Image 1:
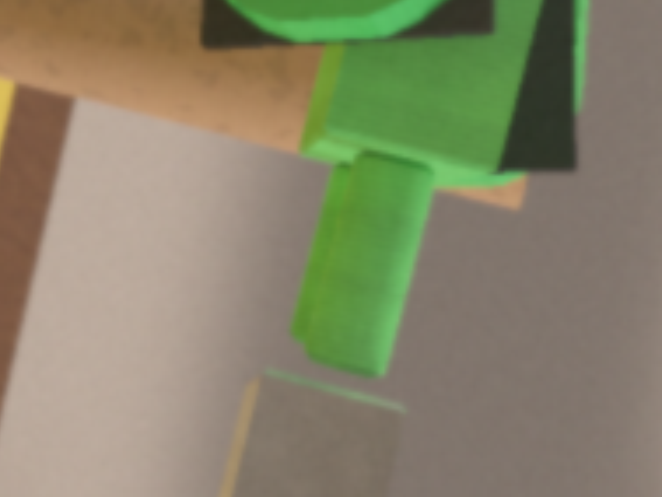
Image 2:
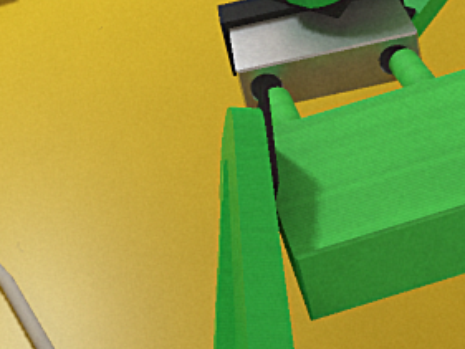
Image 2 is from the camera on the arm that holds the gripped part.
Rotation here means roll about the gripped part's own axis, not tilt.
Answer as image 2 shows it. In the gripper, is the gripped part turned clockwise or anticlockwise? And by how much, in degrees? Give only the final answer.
Anticlockwise, 19 degrees

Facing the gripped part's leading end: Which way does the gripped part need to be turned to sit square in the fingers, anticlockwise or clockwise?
Anticlockwise
